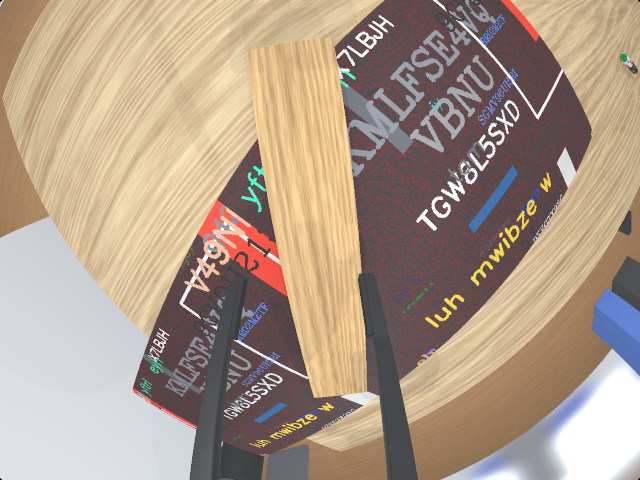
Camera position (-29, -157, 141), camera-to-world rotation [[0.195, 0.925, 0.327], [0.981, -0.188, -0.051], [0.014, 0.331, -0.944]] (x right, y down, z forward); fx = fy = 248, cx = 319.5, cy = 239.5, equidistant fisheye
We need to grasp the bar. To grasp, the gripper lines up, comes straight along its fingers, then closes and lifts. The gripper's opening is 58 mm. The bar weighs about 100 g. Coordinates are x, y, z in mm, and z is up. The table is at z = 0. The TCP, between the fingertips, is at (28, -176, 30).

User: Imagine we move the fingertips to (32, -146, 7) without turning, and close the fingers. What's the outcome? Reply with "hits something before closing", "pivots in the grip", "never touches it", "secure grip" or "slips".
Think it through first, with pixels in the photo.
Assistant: Open fingertips: (305, 258) and (400, 254)
Their height above the table: 7 mm
Way in: a finger hits the bar at (302, 275).
Answer: hits something before closing

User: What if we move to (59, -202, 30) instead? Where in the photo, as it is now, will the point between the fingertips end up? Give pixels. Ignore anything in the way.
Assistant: (271, 331)

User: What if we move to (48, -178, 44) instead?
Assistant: (305, 326)
